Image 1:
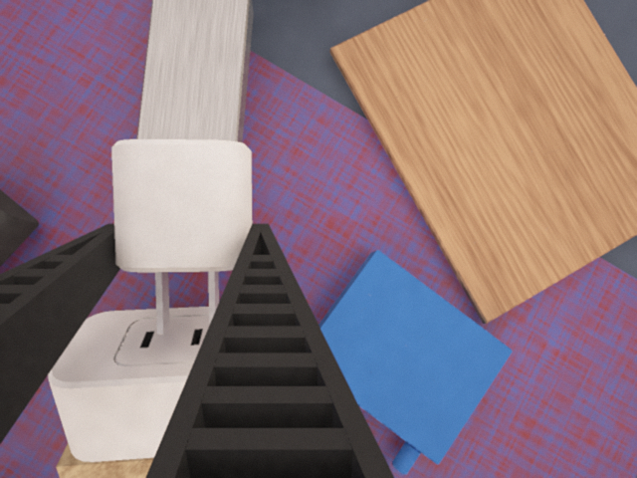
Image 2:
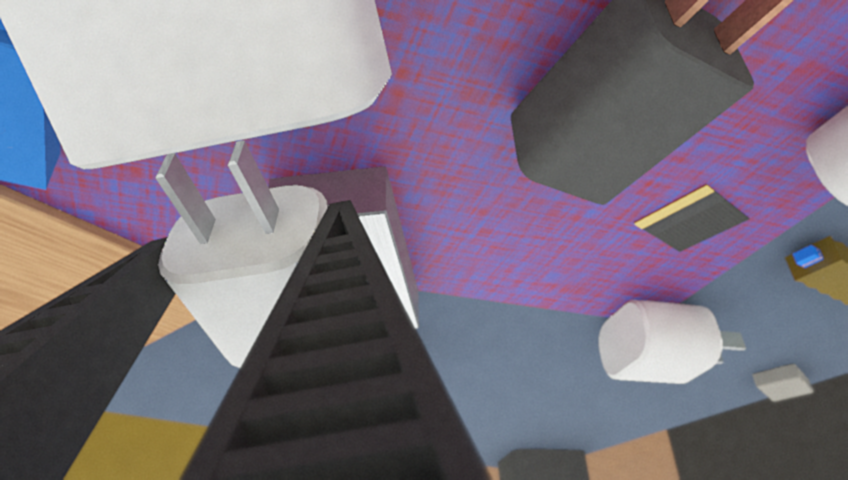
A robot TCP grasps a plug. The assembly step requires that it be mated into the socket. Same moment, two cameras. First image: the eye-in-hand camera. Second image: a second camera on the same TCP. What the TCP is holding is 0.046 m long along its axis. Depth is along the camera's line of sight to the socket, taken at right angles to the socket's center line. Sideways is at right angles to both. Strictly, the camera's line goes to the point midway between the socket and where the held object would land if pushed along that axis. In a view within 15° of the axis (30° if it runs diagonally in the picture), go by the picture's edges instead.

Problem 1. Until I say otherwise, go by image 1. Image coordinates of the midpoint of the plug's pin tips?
(189, 330)
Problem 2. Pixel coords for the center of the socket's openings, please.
(172, 338)
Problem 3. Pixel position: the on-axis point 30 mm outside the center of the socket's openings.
(155, 233)
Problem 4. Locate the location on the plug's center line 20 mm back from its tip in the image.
(187, 252)
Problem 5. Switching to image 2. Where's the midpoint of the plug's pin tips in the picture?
(199, 157)
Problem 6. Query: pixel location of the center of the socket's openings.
(227, 122)
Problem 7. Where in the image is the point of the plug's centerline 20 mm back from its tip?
(248, 240)
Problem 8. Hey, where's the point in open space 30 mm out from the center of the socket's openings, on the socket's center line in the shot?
(283, 278)
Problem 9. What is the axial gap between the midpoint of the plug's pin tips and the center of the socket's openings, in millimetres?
4
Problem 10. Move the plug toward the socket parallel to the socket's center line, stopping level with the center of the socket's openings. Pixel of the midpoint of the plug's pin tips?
(190, 133)
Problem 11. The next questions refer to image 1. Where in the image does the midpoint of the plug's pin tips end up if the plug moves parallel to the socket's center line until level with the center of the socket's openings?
(191, 344)
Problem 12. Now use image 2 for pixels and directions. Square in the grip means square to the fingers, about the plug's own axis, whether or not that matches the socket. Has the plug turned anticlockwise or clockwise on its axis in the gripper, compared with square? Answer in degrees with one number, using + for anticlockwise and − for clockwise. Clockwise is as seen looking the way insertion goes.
4
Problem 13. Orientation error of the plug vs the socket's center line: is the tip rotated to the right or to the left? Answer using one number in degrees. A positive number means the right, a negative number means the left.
-8
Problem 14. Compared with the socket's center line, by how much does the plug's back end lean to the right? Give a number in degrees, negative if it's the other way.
8
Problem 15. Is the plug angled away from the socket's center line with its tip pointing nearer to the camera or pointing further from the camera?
nearer
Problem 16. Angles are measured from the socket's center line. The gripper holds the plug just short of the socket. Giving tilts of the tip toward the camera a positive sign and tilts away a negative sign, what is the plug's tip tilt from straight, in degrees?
+19°
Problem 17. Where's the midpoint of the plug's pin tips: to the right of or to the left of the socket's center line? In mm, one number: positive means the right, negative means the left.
-6
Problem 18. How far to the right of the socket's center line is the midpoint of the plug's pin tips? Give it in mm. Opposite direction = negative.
-6
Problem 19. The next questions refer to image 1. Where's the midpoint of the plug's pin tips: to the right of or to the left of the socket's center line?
right
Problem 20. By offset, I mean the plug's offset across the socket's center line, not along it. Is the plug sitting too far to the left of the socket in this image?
No
